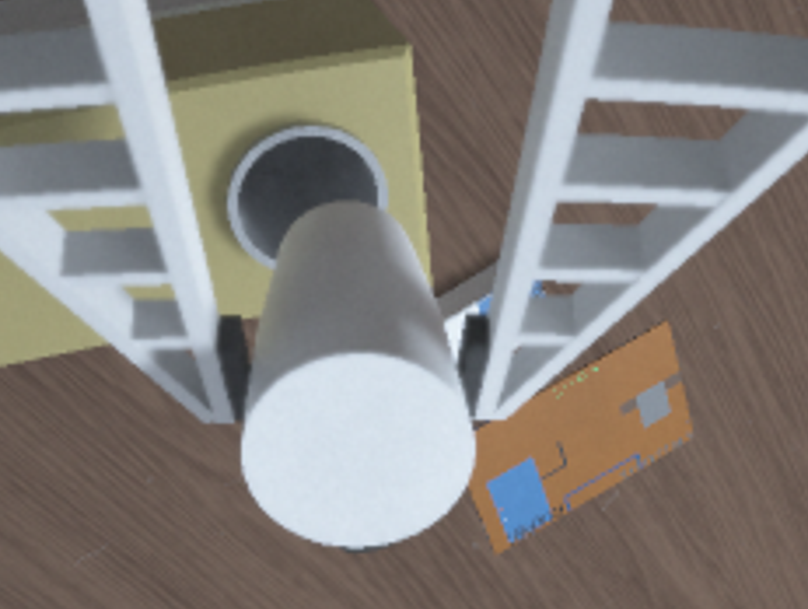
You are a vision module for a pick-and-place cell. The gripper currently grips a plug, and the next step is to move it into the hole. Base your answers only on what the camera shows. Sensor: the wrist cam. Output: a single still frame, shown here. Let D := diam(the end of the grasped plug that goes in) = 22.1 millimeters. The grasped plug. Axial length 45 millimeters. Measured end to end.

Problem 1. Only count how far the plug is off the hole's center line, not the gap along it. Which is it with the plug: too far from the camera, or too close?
Too close to the camera, 4 mm.

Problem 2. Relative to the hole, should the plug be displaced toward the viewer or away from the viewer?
Away from the viewer

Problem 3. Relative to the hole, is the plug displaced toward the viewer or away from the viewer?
Toward the viewer

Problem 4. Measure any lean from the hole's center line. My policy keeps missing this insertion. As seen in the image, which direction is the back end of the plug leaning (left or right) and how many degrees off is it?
Left, 7 degrees

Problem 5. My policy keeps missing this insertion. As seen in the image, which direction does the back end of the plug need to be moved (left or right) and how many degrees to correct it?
Right, 7 degrees

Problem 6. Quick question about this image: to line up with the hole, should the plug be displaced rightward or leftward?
It should be displaced leftward.

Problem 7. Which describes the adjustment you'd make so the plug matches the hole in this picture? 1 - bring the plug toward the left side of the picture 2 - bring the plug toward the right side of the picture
1

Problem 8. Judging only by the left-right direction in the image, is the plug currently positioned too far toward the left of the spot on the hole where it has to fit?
No
